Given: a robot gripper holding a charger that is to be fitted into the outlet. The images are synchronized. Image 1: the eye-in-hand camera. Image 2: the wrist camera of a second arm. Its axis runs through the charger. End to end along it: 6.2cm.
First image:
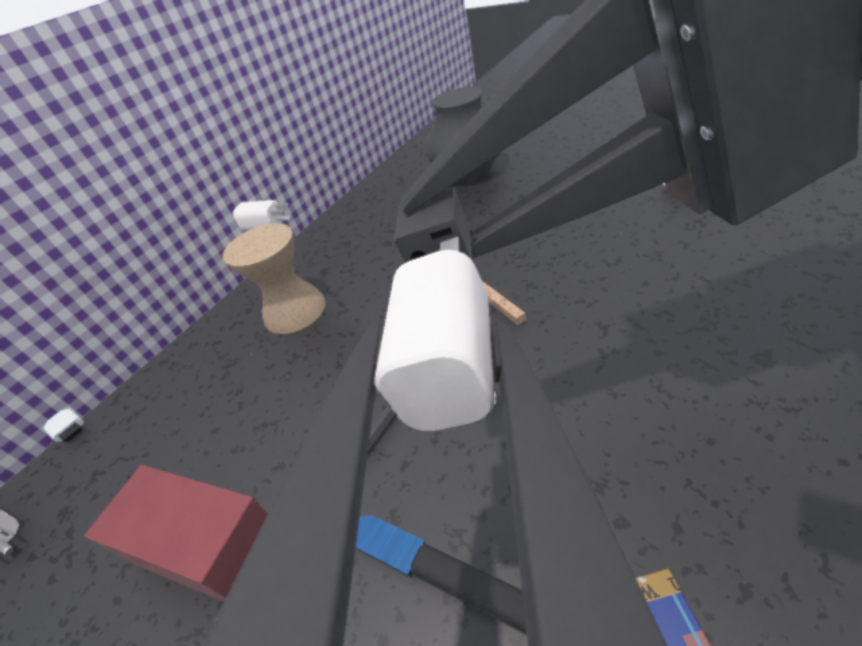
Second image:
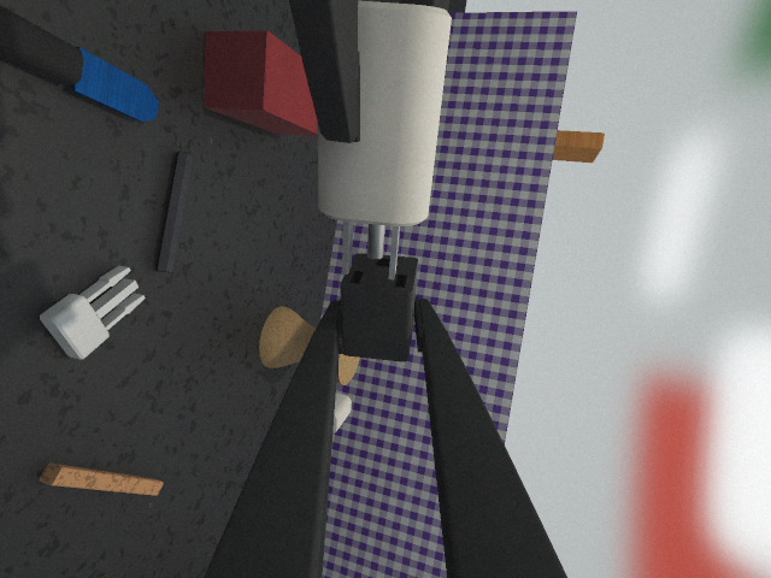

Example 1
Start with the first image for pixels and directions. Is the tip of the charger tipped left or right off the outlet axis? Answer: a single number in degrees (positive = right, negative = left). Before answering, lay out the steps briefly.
Tip at [443, 260]
50 mm back along its center line: [437, 363]
If it were straight, that would be at [443, 367]
The difference has a component of 6.1 px left
At about 3.69 px/mm, that's 6.1 / 3.69 = 1.7 mm
Its tail end leans asin(1.7 / 50) = 2° that way, so its tip points right
Answer: 2
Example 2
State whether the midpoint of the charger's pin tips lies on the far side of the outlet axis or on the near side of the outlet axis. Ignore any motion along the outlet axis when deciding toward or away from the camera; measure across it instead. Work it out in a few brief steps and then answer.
The first image: tip at [443, 260], outlet at [434, 252]
The second image: tip at [372, 265], outlet at [381, 271]
Let g be the gap along the axis, d the offset away from the first image's camera, and s the offset to the right in the first image
s ≈ 3.2 mm
In the first image it looks 2.6 mm out along the axis: 0.57 g + 0.82 d - 0.01 s = 2.6
In the second image it looks 1.5 mm out along the axis: 0.89 g + 0.22 d - 0.39 s = 1.5
Solving: g = 2.8 mm, d = 1.3 mm
Answer: far side
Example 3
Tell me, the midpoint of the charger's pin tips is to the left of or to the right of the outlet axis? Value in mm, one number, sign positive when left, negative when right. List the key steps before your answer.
Tip at [443, 260], outlet at [434, 252]
Gap along the axis ≈ 2.8 mm
Pushed straight in, it lands at [443, 255]
Its miss has a component of 9.1 px right
Scale that way ≈ 2.83 px/mm
Offset = 9.1 / 2.83 = 3.2 mm
Answer: -3.2
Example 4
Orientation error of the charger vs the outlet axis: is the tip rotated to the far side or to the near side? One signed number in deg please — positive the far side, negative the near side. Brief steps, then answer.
If it were straight, the charger would be seen about 36° from end-on
It's seen about 34° from end-on
Its tail end leans 36 - 34 = 2° to the near side, so its tip points to the far side
Answer: 2
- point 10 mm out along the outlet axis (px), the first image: [433, 269]
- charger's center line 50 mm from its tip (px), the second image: [383, 69]
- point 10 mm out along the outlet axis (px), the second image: [382, 239]
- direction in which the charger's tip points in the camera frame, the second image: [-0.07, 0.88, 0.48]
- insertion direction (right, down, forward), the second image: [-0.02, 0.87, 0.49]
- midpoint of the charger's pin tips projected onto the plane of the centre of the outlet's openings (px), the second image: [372, 274]
